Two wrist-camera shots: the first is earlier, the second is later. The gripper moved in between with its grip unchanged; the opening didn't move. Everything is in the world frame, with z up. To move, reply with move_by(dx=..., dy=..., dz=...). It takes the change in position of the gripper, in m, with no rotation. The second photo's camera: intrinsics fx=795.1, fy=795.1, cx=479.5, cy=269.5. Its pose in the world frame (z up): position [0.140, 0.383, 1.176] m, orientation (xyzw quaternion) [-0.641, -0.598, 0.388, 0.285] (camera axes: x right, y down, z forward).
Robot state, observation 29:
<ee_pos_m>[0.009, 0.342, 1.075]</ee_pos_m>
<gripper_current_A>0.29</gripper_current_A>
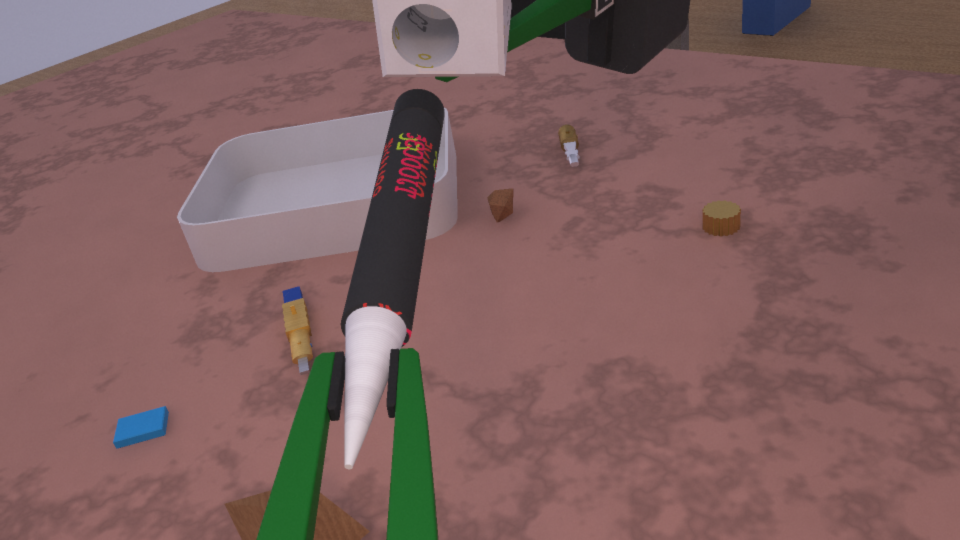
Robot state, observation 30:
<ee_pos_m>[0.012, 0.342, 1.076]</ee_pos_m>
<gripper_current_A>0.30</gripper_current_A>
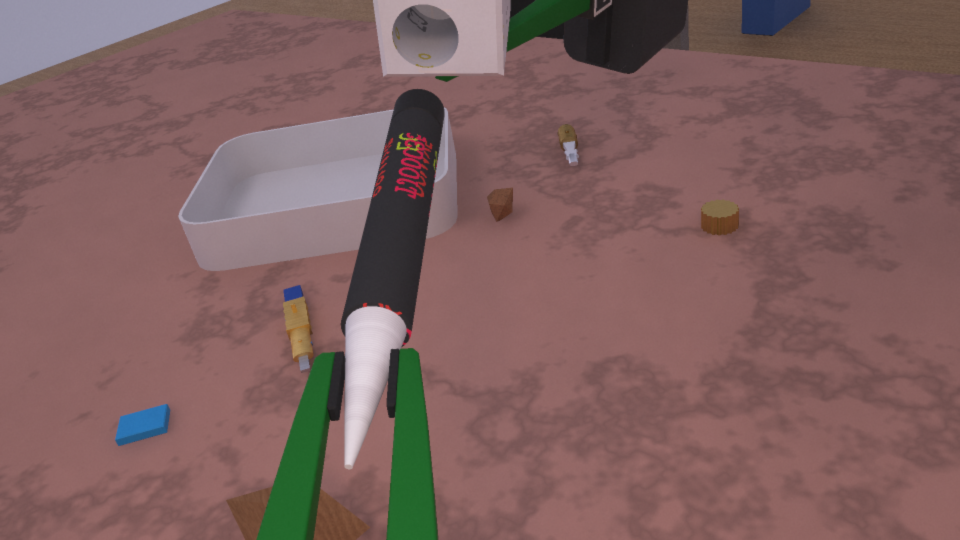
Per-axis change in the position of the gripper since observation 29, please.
[0.003, 0.000, 0.001]

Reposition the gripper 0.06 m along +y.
move_by(dx=0.000, dy=0.060, dz=0.000)

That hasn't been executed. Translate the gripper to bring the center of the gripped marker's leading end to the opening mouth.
move_by(dx=-0.013, dy=0.004, dz=0.018)
